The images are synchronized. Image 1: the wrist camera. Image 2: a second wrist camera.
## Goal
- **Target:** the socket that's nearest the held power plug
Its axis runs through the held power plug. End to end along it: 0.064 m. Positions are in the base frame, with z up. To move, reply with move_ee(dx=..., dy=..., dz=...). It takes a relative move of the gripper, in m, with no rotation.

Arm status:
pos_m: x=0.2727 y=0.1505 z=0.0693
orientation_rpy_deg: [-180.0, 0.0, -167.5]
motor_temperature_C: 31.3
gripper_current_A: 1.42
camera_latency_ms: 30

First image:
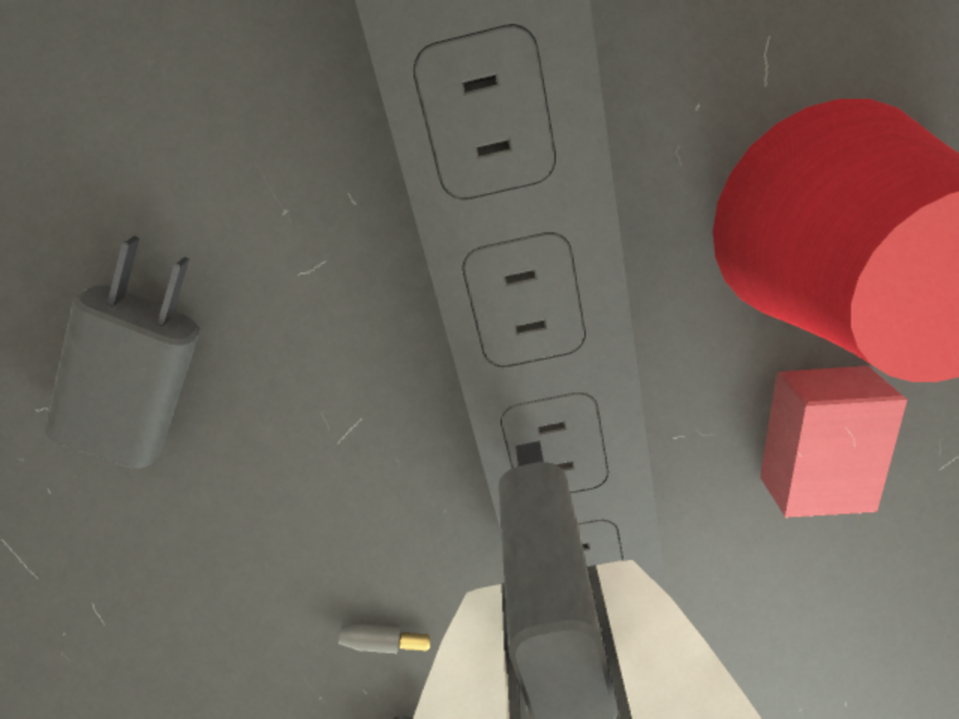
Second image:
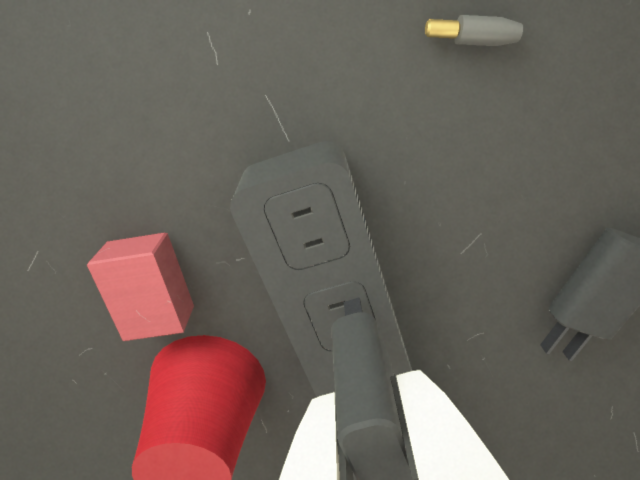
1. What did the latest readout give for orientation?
[-180.0, 0.0, -167.5]
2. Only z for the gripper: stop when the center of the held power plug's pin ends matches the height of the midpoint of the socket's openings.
move_ee(dx=0.0000, dy=0.0000, dz=-0.0022)
